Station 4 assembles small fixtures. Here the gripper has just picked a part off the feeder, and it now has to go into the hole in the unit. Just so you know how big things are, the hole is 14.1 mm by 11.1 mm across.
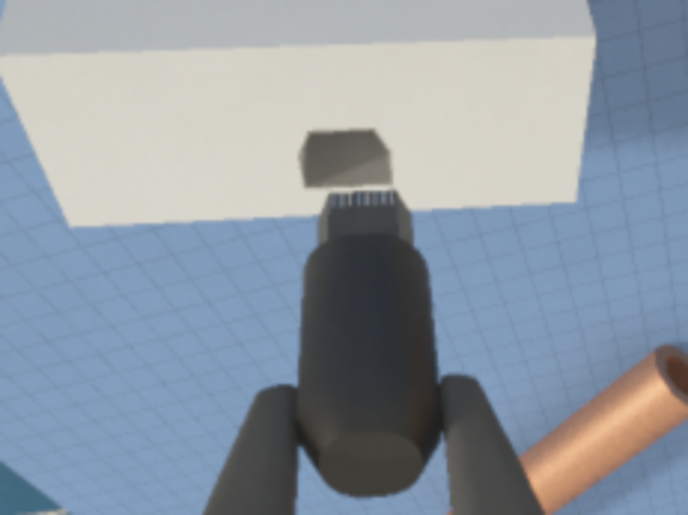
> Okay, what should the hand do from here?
Swing the part's rear end 11° away from the camera, pivoting on its tip. Move the part 3 mm left and 7 mm away from the camera. Then guide it straight in.
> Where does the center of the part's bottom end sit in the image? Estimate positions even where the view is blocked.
(365, 221)
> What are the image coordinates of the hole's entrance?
(345, 159)
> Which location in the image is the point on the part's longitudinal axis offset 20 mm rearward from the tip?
(367, 308)
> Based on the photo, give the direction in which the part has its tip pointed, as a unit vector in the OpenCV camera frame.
[-0.12, -0.73, 0.68]
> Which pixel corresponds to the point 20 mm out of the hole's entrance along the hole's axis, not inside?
(348, 249)
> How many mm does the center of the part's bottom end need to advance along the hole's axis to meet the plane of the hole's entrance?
22 mm
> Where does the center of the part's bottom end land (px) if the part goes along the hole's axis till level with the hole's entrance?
(360, 121)
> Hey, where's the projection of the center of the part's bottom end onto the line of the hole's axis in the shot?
(348, 258)
